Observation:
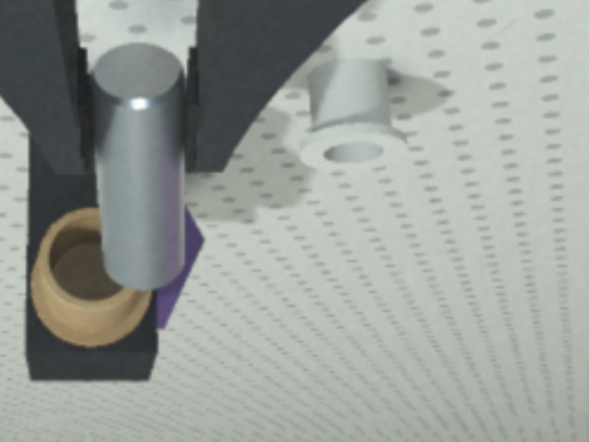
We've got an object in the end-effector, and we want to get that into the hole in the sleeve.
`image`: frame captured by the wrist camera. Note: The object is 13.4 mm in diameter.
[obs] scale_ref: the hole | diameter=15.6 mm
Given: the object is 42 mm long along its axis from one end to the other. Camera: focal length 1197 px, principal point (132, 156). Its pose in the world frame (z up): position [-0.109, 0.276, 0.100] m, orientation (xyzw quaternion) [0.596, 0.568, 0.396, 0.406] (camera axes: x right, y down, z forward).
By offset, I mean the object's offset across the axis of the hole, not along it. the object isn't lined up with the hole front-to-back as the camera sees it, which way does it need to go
back, away from the camera

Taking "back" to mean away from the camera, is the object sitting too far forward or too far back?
too far forward

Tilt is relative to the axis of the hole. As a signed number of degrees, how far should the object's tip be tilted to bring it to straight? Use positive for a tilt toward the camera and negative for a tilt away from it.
-22°

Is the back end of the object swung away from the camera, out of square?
Yes

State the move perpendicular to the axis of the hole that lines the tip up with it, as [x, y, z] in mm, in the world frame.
[-0.7, -8.2, -4.8]

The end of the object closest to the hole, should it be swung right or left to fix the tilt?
It should be swung left.

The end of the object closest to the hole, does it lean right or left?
It leans right.

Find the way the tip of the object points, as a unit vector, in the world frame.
[0.92, -0.01, 0.39]

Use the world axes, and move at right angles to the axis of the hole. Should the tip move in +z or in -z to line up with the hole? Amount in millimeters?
-z, 5 mm

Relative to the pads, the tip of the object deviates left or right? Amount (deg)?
right, 1 deg

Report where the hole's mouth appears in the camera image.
(92, 258)

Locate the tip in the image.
(144, 260)

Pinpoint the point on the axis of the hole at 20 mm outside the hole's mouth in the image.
(93, 224)

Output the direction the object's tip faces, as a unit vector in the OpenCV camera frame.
[0.03, 0.69, 0.72]

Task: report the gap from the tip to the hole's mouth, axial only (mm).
15 mm

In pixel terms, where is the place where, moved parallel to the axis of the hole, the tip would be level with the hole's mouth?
(139, 284)
